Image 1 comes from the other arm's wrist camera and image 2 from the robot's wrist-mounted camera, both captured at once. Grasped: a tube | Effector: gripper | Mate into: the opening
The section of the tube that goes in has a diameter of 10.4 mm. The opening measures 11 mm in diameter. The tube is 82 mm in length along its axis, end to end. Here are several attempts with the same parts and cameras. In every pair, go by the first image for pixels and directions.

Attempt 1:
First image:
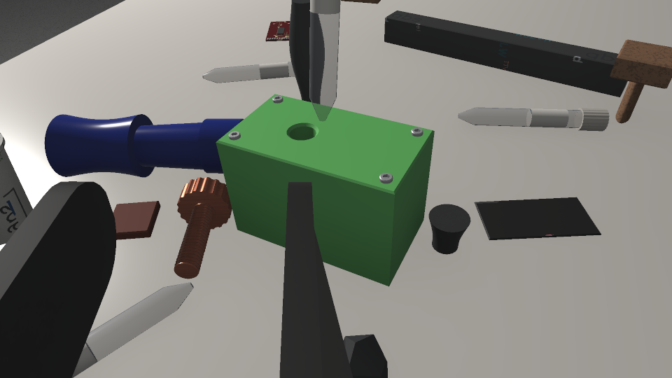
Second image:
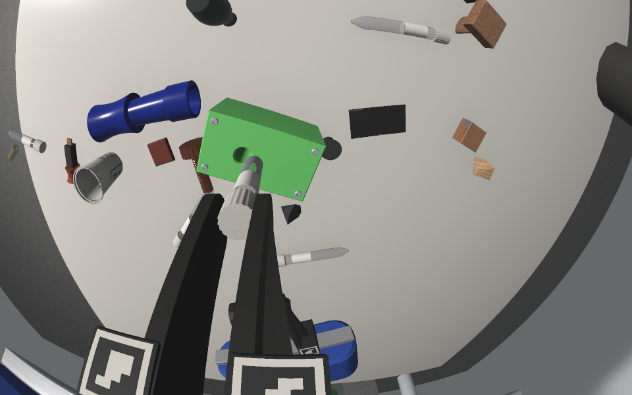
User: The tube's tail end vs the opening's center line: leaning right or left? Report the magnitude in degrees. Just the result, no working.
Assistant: Right, 5 deg
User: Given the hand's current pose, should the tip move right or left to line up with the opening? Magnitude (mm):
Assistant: Left, 8.2 mm
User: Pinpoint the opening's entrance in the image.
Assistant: [302, 131]

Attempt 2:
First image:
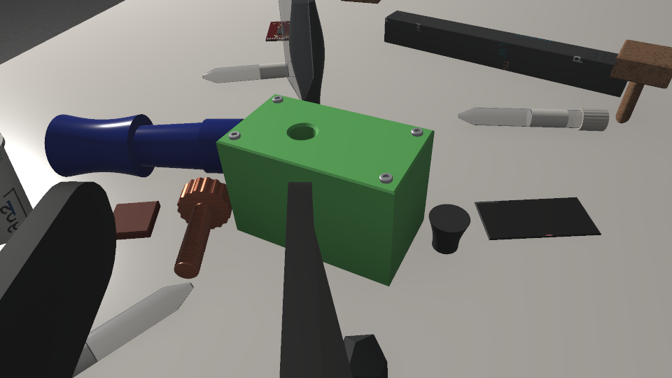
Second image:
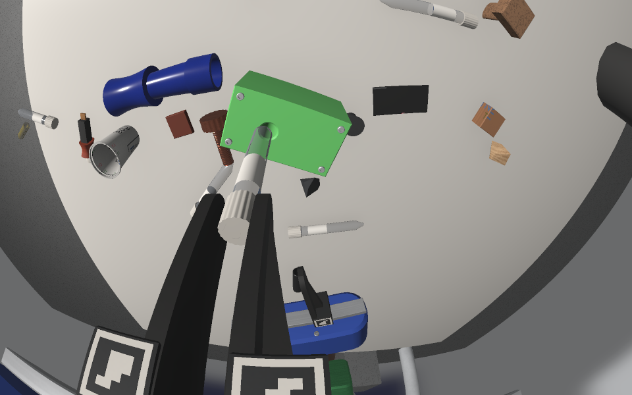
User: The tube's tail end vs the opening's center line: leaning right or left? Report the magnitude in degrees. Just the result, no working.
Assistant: 0 deg
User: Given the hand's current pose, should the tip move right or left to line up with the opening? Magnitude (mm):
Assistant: Left, 1.2 mm
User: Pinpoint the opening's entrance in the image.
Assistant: [302, 131]
